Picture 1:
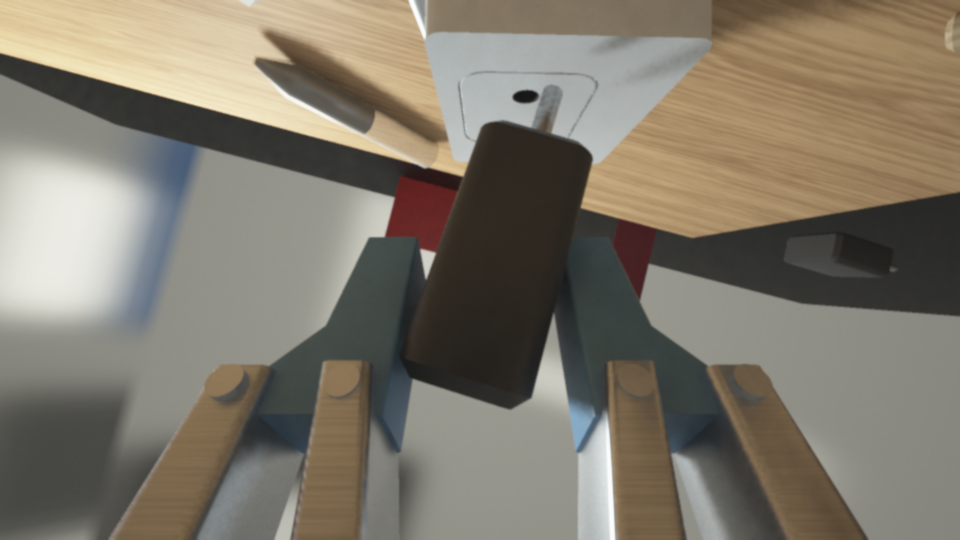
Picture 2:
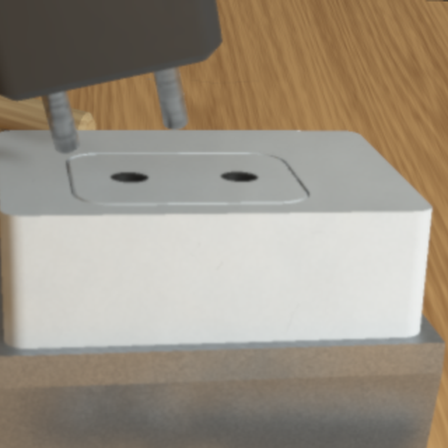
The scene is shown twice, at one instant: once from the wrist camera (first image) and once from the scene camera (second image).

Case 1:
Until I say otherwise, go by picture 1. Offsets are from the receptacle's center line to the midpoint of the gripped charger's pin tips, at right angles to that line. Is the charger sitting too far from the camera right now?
No

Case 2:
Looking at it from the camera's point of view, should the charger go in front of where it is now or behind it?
behind

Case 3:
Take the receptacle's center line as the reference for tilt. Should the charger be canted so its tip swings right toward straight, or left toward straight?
Left

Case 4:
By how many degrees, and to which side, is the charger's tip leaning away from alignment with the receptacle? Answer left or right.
14 degrees, right

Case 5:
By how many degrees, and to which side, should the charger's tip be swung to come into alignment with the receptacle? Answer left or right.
14 degrees, left

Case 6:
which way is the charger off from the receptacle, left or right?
right

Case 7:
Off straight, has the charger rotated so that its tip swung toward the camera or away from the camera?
Away from the camera

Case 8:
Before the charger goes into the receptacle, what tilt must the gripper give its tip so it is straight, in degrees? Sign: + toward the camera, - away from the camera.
+15°
